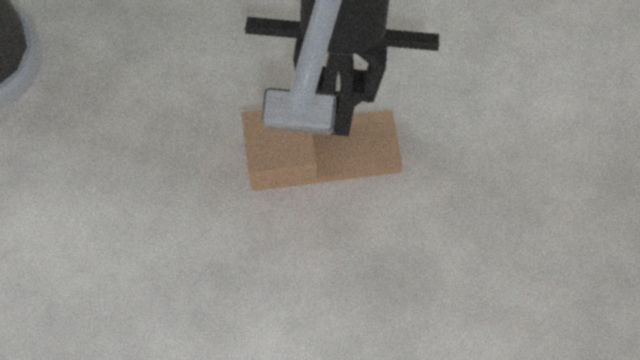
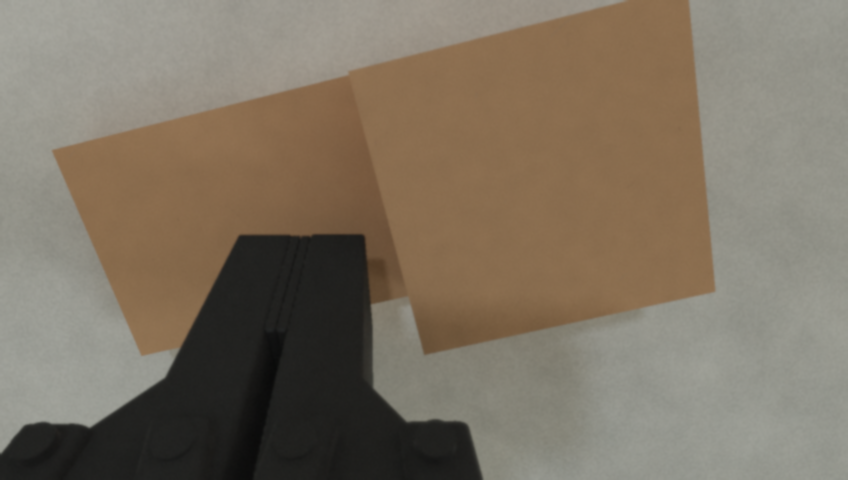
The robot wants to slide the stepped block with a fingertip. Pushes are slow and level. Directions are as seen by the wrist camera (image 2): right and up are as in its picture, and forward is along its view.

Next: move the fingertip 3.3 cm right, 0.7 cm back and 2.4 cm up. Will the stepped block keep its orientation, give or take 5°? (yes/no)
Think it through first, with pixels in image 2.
The push goes from (310, 285) to (500, 147).
In image 2, it goes mostly right.
The center of mass is at (434, 182). Projected to the push's height, it's at (436, 195).
The push's line passes through the center of mass.
Pushing right, through the center of mass, slides it with almost no turn.
Answer: yes

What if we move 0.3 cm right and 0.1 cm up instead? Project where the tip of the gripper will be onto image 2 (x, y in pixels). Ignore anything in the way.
(328, 282)

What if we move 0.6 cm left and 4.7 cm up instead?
(276, 26)

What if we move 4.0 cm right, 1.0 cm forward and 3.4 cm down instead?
(522, 452)

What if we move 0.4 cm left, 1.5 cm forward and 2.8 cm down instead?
(306, 413)

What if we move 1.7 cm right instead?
(406, 286)
